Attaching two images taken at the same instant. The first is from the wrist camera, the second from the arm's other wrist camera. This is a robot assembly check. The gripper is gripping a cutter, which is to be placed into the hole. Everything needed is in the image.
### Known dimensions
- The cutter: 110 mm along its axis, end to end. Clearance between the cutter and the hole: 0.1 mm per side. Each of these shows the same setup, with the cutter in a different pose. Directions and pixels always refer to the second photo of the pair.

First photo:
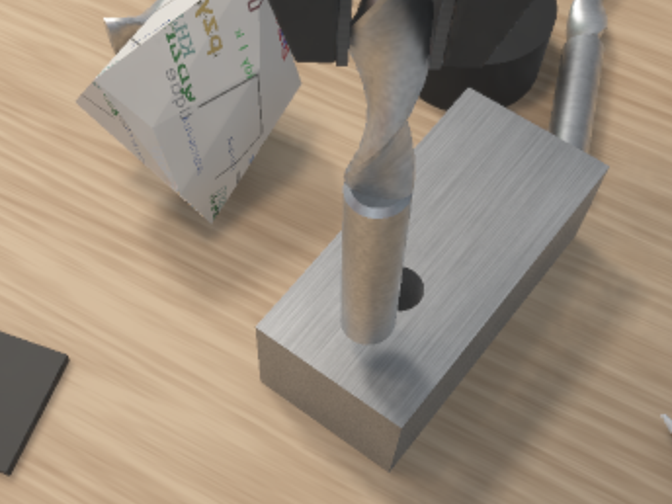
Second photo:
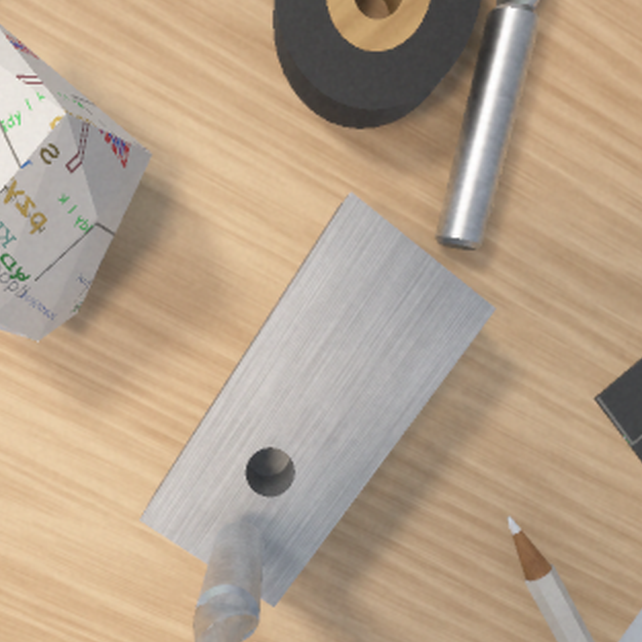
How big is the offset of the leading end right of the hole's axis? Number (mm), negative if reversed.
-7.6
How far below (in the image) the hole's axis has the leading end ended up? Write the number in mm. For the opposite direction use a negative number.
15.5
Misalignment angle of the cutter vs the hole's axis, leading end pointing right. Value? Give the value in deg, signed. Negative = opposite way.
1.9
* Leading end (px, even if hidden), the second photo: [239, 544]

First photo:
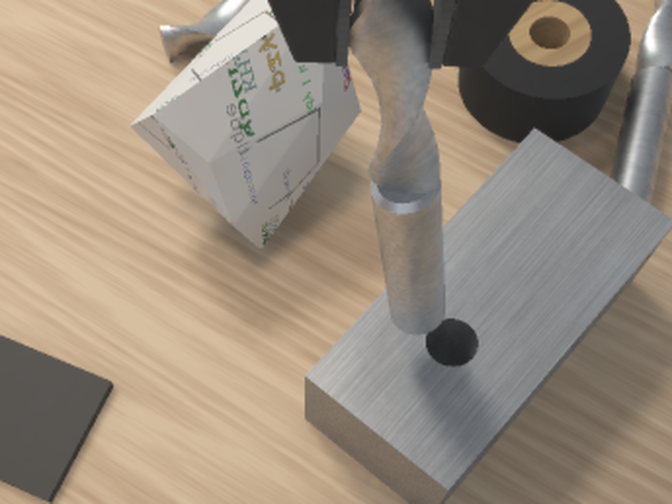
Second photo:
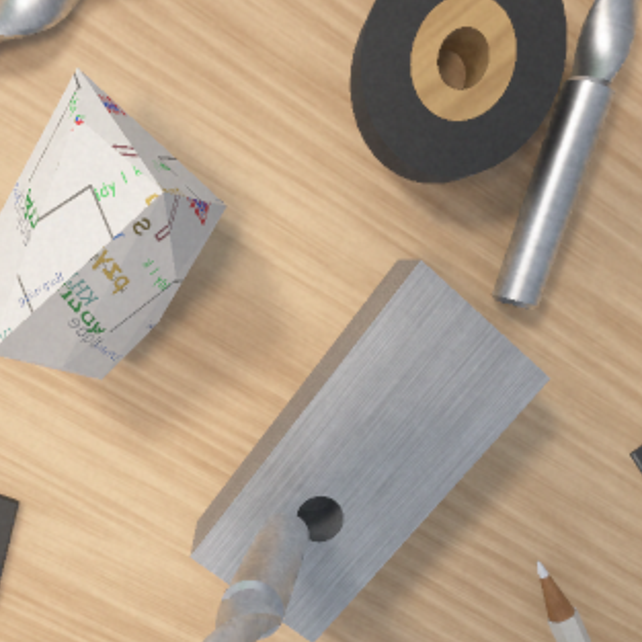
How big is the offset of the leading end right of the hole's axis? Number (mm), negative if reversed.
-9.4
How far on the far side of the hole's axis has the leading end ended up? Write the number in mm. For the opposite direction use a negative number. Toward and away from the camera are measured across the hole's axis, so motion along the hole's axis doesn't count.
-2.5
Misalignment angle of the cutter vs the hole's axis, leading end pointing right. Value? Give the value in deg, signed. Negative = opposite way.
9.1
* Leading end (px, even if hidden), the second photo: [284, 535]
